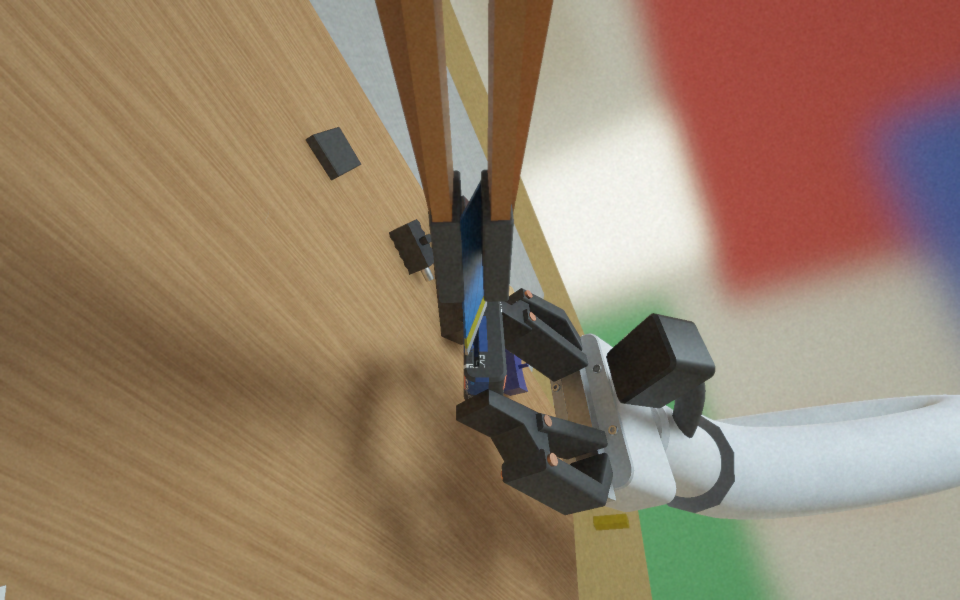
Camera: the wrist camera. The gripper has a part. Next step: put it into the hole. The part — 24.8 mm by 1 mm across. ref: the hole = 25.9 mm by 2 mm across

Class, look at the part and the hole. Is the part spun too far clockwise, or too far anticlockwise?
clockwise
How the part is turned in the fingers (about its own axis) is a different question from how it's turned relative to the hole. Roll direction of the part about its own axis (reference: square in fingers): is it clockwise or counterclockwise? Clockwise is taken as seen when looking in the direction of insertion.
clockwise
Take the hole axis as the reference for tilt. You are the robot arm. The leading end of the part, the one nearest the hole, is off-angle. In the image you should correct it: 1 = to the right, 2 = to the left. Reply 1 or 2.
2
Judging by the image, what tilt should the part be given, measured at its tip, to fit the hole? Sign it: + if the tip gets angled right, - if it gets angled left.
-2°
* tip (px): [476, 328]
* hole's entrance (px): [475, 338]
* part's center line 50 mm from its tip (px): [473, 221]
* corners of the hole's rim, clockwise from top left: [472, 312], [477, 312], [479, 366], [473, 366]
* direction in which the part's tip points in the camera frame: [0.02, 0.66, 0.75]
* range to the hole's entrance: 15.2 cm
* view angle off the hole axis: 36°
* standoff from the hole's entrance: 5.8 mm
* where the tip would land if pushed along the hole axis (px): [476, 337]
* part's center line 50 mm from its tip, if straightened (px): [480, 221]
